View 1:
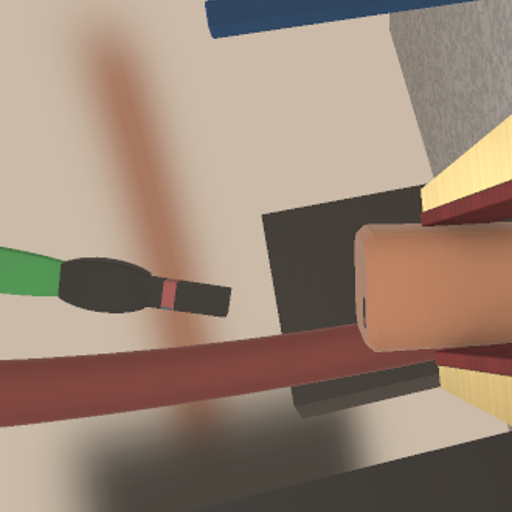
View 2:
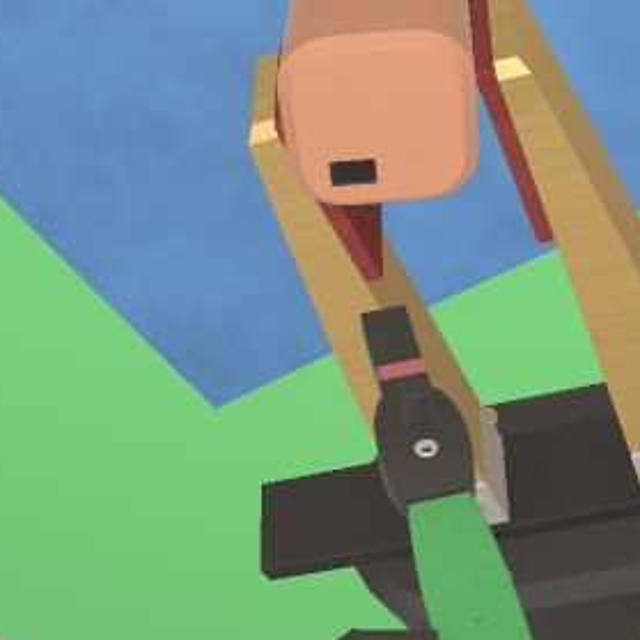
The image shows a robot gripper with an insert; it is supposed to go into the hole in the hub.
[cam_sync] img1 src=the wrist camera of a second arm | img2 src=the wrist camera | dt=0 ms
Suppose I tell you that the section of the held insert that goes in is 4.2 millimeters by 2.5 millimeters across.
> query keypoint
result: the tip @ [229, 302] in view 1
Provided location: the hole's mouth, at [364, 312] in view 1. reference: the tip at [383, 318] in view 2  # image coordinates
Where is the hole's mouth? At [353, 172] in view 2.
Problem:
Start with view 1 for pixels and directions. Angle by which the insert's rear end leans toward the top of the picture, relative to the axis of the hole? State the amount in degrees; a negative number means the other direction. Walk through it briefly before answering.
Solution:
Tip at [229, 302]
20 mm back along its center line: [86, 282]
If it were straight, that would be at [85, 308]
The difference has a component of 26.5 px toward the top of the picture
At about 6.91 px/mm, that's 26.5 / 6.91 = 3.8 mm
Its rear end leans asin(3.8 / 20) = 11° that way, so its tip points toward the bottom of the picture
Final answer: 11
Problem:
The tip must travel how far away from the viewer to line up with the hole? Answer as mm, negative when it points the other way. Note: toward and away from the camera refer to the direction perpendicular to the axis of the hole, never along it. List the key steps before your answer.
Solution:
View 1: tip at [229, 302], hole at [364, 312]
View 2: tip at [383, 318], hole at [353, 172]
Let g be the gap along the axis, d the offset away from view 1's camera, and s the offset downward in view 1
s ≈ -2.5 mm
In view 1 it looks 20.3 mm out along the axis: 0.99 g + 0.11 d = 20.3
In view 2 it looks 13.1 mm out along the axis: 0.57 g - 0.76 d + 0.31 s = 13.1
Solving: g = 20.8 mm, d = -2.7 mm
Final answer: 2.7
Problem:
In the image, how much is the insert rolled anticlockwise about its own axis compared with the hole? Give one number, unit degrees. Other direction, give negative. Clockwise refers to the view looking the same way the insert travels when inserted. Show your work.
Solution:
Across its tip, its midline runs from [227, 315] to [231, 289]
Matched to the hole, that would run from [227, 315] to [231, 289]
So it's rolled about 0°
Final answer: 0
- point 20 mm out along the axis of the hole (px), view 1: [236, 318]
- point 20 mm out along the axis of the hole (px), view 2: [347, 299]
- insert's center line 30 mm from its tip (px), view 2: [461, 572]
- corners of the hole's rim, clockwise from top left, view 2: [330, 163], [373, 160], [375, 181], [333, 185]
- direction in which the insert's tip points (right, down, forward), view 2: [-0.29, -0.69, 0.67]
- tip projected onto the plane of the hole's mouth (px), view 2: [384, 186]
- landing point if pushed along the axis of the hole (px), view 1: [365, 296]
